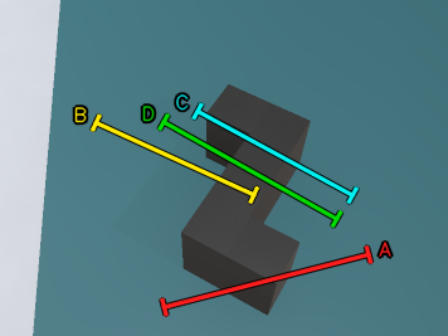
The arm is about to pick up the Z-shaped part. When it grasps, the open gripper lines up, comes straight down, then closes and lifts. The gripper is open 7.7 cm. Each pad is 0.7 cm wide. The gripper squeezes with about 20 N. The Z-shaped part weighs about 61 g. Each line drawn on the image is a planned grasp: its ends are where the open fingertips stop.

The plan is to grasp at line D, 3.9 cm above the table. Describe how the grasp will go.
The fingers miss it, and close on air.
